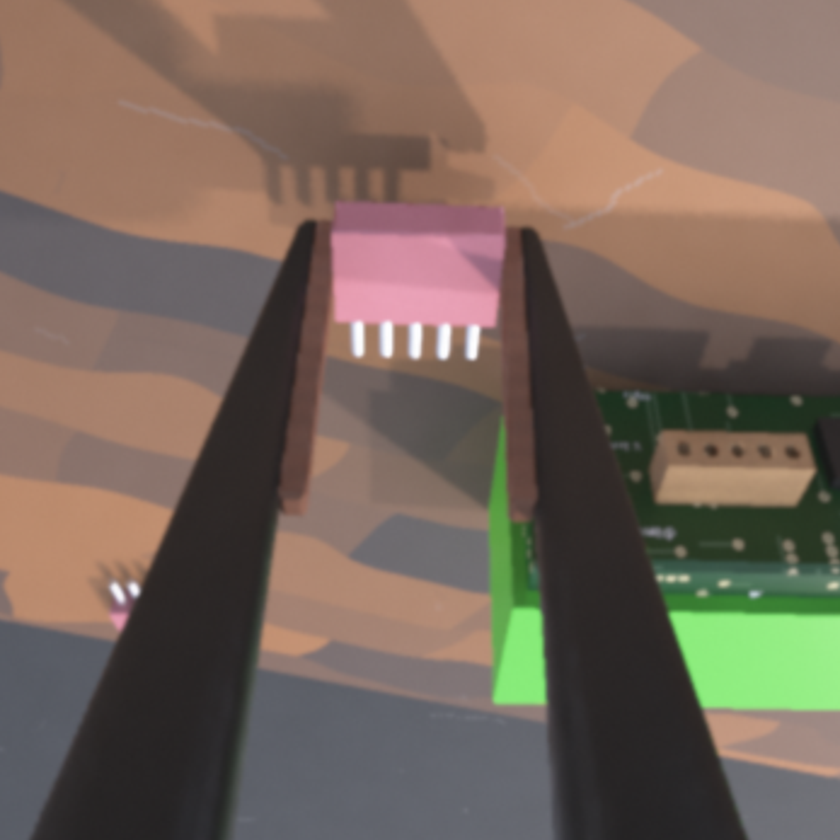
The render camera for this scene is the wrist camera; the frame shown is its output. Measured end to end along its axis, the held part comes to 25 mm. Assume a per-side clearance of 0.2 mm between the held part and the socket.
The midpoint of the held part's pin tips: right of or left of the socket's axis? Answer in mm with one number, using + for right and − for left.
-41.7
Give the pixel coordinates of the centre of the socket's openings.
(738, 450)
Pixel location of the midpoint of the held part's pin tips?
(414, 352)
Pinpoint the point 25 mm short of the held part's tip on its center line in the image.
(419, 218)
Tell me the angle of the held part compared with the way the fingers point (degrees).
90 degrees
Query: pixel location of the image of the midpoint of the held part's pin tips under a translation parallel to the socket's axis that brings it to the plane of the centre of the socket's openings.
(412, 400)
